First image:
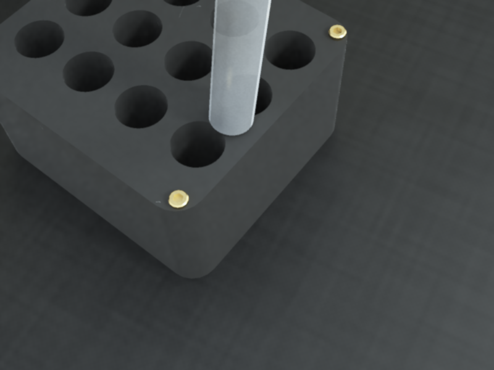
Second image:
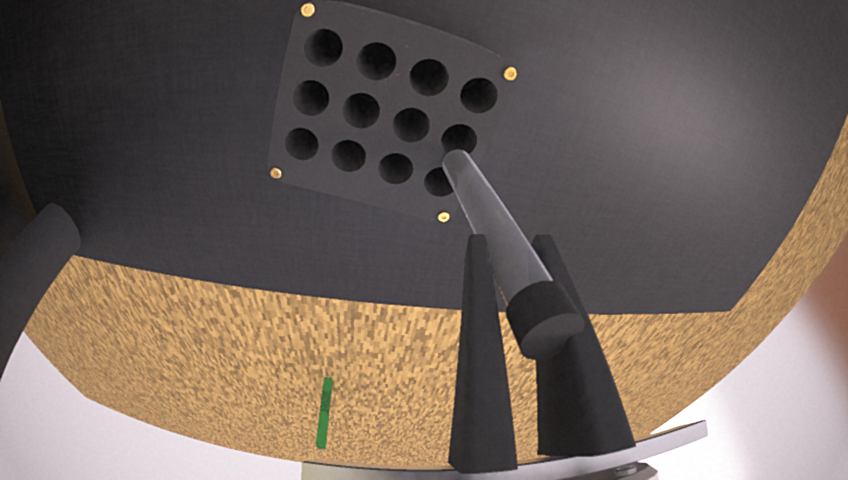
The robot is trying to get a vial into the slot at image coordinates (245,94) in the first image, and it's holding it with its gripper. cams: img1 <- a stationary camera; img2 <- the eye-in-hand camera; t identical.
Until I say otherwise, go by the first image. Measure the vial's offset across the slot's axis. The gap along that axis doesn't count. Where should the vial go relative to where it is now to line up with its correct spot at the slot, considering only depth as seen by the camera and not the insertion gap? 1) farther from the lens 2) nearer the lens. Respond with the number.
1

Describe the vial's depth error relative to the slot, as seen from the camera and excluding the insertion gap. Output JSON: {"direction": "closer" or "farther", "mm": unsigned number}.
{"direction": "closer", "mm": 10}

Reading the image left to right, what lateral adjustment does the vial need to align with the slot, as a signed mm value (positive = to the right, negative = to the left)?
+5 mm

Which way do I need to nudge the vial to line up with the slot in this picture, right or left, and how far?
Right, 5 mm

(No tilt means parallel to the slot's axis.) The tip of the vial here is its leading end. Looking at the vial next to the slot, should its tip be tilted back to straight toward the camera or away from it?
Its tip should be tilted back away from the camera.

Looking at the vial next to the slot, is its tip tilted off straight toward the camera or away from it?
Its tip is tilted off toward the camera.

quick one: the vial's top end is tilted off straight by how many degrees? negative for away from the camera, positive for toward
-2°

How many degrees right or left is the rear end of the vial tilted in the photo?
6° right.
